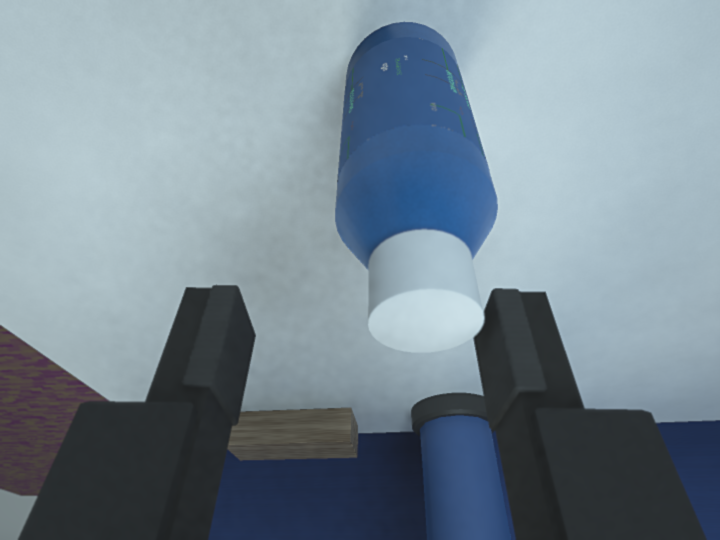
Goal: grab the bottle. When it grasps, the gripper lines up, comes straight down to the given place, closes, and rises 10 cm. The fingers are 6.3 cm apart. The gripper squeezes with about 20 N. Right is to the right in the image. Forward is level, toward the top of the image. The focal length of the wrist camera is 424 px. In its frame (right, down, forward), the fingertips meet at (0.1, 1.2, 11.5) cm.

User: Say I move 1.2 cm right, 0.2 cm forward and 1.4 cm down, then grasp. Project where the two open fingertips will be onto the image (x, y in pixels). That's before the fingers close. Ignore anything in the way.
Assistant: (298, 267) and (517, 270)

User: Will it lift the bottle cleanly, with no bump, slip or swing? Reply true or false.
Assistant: true

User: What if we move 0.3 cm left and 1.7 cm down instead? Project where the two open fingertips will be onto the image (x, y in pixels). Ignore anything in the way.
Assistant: (249, 264) and (461, 266)

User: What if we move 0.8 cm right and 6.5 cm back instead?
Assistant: (301, 408) and (465, 411)
